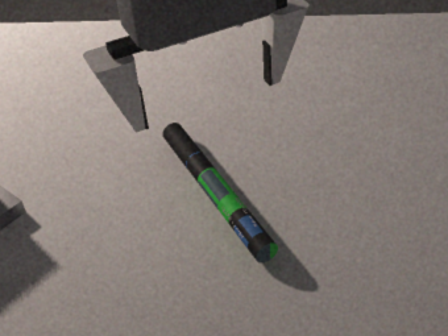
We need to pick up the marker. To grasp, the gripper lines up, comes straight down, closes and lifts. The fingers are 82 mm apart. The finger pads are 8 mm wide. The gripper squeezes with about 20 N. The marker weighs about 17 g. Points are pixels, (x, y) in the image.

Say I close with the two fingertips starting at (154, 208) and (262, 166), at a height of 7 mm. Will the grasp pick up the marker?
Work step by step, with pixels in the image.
Way in: clear.
The fingers overlap it by 9 mm from their tips.
Width at the pads: 15 mm
Once gripped, the pads press on it head-on.
Weight: about 17 g
Center of mass: (214, 185), 2 mm horizontally from the middle of where it's gripped
The pads can hold that.
Answer: Yes
